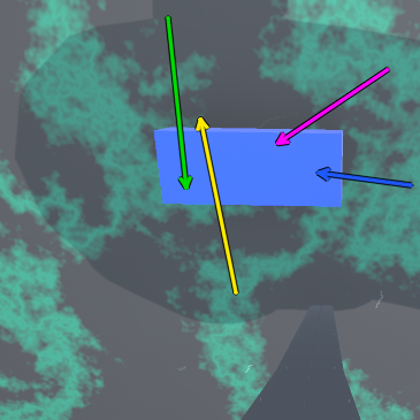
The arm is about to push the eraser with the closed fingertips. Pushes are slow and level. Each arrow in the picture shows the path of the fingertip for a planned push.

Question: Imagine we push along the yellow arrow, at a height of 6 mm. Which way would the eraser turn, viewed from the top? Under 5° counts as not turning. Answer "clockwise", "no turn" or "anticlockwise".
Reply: clockwise
